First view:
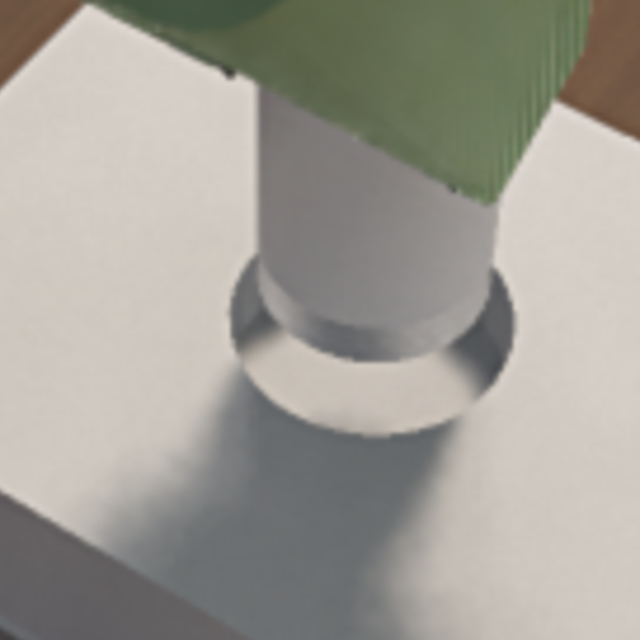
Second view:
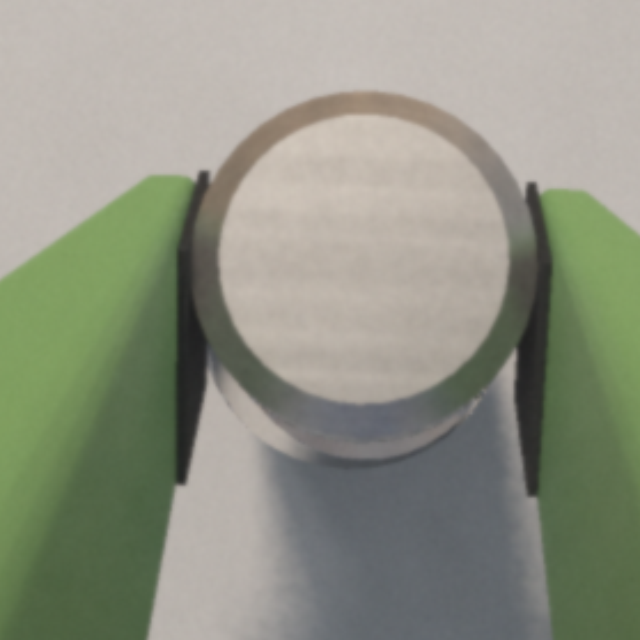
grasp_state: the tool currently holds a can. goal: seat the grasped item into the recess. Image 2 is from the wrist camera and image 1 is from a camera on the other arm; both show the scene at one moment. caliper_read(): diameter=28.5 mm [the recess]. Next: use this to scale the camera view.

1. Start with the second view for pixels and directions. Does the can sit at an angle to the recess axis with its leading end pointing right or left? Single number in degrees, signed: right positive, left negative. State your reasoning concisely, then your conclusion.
Leading end at (365, 329)
30 mm back along its center line: (364, 291)
If it were straight, that would be at (366, 288)
The difference has a component of 1.6 px left
At about 13.64 px/mm, that's 1.6 / 13.64 = 0.1 mm
Its rear end leans asin(0.1 / 30) = 0° that way
=> 0

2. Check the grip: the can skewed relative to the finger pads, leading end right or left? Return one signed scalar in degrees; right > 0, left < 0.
0

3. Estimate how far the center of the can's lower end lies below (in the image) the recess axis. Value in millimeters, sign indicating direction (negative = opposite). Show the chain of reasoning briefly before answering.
Leading end at (365, 329), recess at (352, 312)
Gap along the axis ≈ 9.3 mm
Pushed straight in, it lands at (365, 340)
Its miss has a component of 27.8 px down in the image
Scale that way ≈ 10.88 px/mm
Offset = 27.8 / 10.88 = 2.6 mm
=> 2.6

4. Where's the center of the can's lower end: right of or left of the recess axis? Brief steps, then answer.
Leading end at (365, 329), recess at (352, 312)
Gap along the axis ≈ 9.3 mm
Pushed straight in, it lands at (365, 340)
Its miss has a component of 12.9 px right
Scale that way ≈ 10.83 px/mm
Offset = 12.9 / 10.83 = 1.2 mm
=> Right
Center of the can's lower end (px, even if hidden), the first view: (373, 281)
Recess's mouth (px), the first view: (372, 317)
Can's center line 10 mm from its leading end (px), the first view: (376, 215)
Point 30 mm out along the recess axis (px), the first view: (385, 116)
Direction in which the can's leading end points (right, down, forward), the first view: [0.00, 0.63, 0.78]
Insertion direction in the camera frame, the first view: [-0.01, 0.63, 0.78]
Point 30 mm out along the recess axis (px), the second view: (351, 270)
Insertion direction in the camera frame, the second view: [-0.02, 0.21, 0.98]
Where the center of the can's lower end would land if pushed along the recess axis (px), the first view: (369, 340)
